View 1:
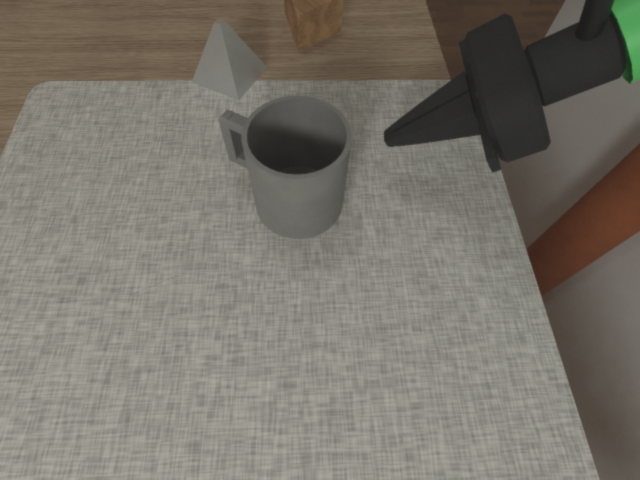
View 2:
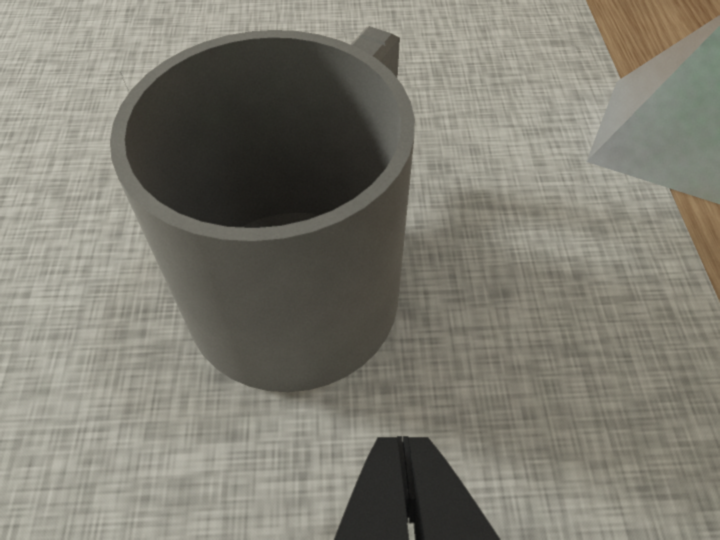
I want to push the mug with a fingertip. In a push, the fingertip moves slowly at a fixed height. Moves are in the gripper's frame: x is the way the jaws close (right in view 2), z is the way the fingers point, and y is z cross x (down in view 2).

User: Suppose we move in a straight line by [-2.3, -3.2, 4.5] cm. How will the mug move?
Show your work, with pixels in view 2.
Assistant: The push goes from [402, 447] to [315, 258].
In view 2, it goes mostly up.
The center of mass is at [293, 221]. Projected to the push's height, it's at [291, 205].
The push's line passes through the center of mass.
Pushing up, through the center of mass, slides it with almost no turn.
Answer: It slides along with almost no turn.

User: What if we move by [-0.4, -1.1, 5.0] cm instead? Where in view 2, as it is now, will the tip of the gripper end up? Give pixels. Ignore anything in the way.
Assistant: [380, 317]

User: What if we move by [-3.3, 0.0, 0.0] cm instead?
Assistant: [264, 447]

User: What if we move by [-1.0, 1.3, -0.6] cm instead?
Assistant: [358, 511]

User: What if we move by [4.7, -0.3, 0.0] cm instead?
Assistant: [603, 437]
